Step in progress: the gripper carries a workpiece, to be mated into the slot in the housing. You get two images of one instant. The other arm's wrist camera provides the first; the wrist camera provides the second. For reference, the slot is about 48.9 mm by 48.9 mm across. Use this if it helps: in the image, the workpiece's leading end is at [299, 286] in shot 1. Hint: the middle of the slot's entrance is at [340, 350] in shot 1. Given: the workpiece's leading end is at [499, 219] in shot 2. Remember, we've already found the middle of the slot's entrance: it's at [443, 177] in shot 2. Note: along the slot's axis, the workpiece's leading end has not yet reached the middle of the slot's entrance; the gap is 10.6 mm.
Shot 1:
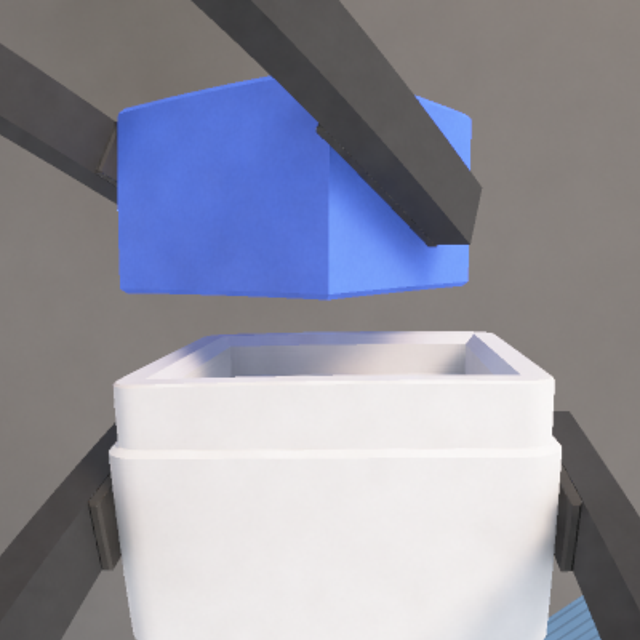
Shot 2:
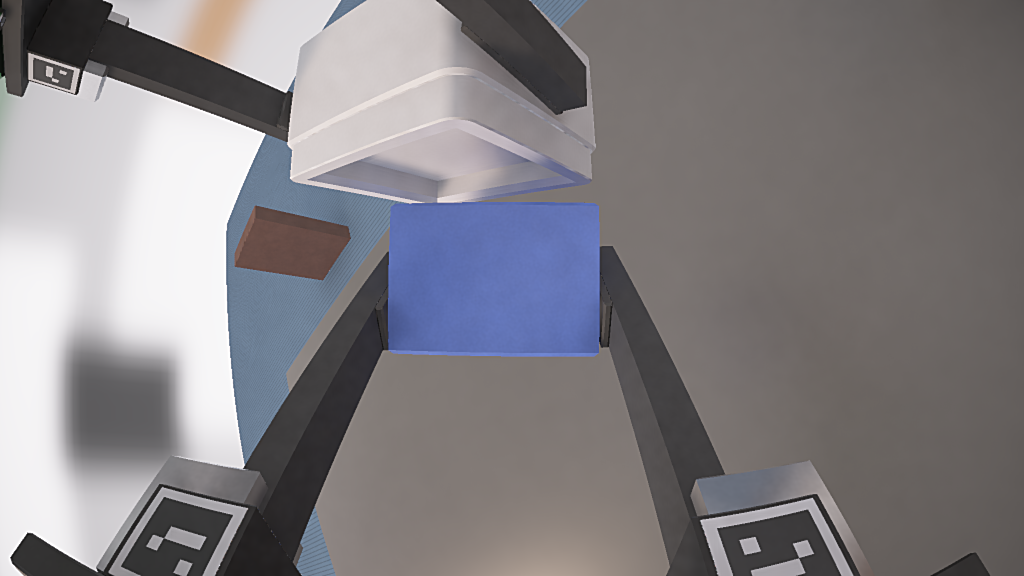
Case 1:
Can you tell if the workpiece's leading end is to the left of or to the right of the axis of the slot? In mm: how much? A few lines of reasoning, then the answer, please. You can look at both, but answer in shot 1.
Leading end at [299, 286], slot at [340, 350]
Gap along the axis ≈ 10.6 mm
Pushed straight in, it lands at [300, 341]
Its miss has a component of 39.5 px left
Scale that way ≈ 5.49 px/mm
Offset = 39.5 / 5.49 = 7.2 mm
Answer: Left, 7.2 mm

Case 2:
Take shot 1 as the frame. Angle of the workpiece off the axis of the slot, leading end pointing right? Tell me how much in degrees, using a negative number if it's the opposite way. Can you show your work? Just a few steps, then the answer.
Leading end at [299, 286]
30 mm back along its center line: [299, 130]
If it were straight, that would be at [296, 130]
The difference has a component of 2.7 px right
At about 5.34 px/mm, that's 2.7 / 5.34 = 0.5 mm
Its tail end leans asin(0.5 / 30) = 1° that way, so its leading end points left
Answer: -1

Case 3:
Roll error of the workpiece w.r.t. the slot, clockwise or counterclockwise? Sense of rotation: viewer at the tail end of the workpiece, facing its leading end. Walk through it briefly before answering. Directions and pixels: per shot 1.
Across its leading end, its midline runs from [212, 284] to [405, 291]
Matched to the slot, that would run from [181, 288] to [420, 287]
So it's rolled about 31° clockwise
Answer: Clockwise

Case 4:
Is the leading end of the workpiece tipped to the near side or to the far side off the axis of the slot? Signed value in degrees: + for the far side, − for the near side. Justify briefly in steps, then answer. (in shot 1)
If it were straight, the workpiece would be seen about 88° from end-on
It's seen about 86° from end-on
Its tail end leans 88 - 86 = 2° to the near side, so its leading end points to the far side
Answer: 2

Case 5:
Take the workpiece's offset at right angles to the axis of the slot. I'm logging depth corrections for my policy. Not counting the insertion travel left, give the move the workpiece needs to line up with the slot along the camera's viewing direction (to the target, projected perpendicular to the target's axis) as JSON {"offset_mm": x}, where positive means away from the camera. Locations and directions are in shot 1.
{"offset_mm": -14.4}

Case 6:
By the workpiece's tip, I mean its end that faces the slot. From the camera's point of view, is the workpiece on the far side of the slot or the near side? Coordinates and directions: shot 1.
The far side

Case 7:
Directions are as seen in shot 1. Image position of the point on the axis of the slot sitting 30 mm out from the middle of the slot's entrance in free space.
[337, 176]

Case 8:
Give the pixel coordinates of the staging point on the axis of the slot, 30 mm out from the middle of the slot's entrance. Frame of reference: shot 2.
[444, 289]

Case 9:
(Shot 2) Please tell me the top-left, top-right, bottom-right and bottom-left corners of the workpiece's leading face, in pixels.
[395, 203], [594, 202], [573, 232], [433, 231]

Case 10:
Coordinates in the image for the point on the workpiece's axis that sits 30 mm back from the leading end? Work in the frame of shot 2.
[498, 327]

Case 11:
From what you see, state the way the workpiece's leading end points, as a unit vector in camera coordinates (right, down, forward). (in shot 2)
[0.01, -1.00, 0.02]

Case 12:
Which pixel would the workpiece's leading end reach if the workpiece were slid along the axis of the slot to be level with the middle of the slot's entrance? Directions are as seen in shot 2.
[498, 182]

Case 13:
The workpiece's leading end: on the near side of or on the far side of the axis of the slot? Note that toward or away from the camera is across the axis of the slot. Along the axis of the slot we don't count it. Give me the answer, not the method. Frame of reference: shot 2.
Far side
